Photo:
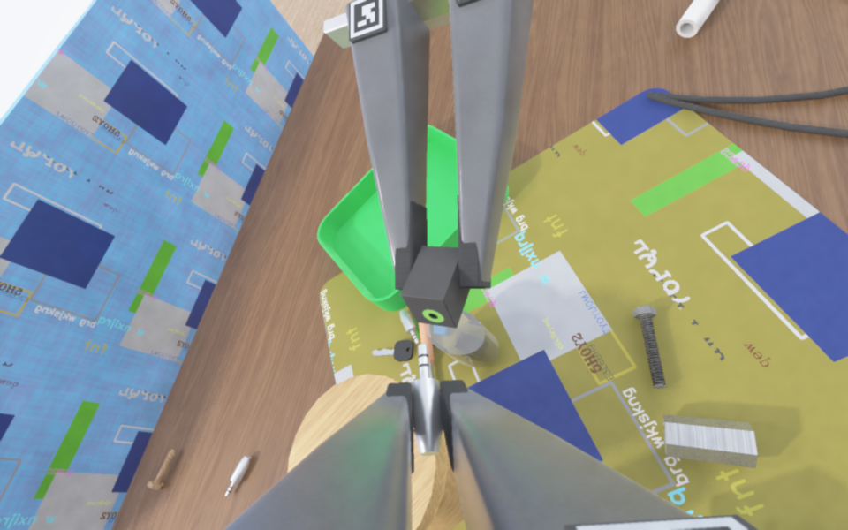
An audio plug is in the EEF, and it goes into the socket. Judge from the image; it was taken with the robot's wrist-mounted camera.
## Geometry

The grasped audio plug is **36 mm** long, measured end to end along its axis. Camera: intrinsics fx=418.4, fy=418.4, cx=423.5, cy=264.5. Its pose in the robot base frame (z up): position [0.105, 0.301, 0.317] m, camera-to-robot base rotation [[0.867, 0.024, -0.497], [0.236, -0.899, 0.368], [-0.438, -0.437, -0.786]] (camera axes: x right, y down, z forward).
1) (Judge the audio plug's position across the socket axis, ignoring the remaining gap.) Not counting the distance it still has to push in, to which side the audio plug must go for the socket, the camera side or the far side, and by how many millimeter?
To the camera side, 1.3 mm.
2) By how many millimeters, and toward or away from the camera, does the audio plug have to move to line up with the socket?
1.3 mm toward the camera.
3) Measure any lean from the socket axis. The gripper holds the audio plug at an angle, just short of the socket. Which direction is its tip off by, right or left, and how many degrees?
Left, 23 degrees
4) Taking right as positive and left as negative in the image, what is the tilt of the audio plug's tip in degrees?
-23°
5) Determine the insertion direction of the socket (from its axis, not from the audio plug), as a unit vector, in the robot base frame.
[0.00, 0.97, -0.24]
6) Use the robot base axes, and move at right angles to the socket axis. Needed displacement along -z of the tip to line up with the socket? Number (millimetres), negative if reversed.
-1.2
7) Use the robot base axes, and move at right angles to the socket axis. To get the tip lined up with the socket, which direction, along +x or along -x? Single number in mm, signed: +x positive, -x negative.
+0.5
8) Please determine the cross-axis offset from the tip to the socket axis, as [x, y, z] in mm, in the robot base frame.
[0.5, 0.3, 1.2]
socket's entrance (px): [433, 316]
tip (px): [422, 344]
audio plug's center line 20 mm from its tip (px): [426, 400]
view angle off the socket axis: 63°
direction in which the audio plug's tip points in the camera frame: [-0.06, -0.81, 0.58]
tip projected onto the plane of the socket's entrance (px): [433, 317]
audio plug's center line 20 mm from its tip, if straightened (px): [402, 397]
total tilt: 23°
